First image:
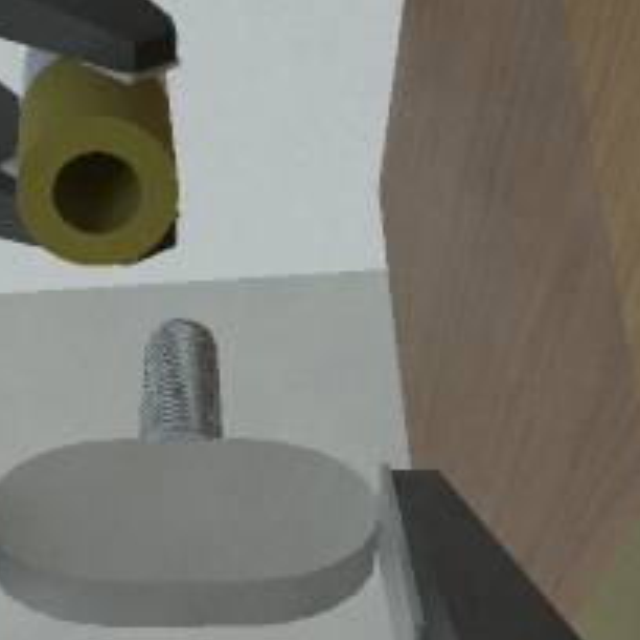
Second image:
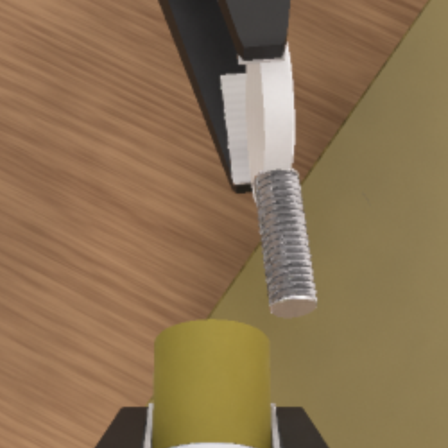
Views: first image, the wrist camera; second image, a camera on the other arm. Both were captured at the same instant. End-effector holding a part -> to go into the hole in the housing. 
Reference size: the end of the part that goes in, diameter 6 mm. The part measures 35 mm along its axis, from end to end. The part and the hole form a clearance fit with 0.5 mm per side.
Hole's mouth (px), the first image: (97, 193)
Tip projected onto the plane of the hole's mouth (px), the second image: (295, 366)
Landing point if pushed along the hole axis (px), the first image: (175, 302)
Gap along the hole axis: 7.6 mm
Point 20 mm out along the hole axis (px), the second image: (211, 191)
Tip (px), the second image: (293, 308)
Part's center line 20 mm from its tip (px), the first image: (180, 478)
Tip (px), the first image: (180, 351)
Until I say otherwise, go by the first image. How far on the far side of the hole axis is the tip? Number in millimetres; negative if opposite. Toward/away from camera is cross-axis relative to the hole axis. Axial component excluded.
10.1
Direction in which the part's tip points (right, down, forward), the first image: [0.01, -0.52, 0.85]
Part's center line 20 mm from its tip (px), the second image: (274, 164)
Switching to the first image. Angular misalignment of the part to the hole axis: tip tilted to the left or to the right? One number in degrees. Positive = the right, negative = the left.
3
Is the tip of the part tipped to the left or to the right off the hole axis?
Right
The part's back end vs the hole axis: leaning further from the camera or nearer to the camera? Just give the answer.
Nearer
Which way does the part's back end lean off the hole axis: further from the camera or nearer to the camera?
Nearer
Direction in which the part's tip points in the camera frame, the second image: [0.10, 0.95, -0.31]
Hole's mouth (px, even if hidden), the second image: (211, 344)
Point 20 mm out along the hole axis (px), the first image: (100, 323)
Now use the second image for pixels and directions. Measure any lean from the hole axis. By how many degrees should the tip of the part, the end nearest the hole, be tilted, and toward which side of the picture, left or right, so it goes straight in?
6° to the left
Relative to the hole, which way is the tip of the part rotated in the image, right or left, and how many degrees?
Right, 6 degrees
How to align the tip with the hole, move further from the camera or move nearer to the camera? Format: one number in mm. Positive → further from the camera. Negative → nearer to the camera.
-6.6
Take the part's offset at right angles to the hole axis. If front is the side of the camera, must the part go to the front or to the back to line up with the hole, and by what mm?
To the front, 6.6 mm.
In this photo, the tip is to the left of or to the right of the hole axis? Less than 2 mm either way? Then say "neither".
Right
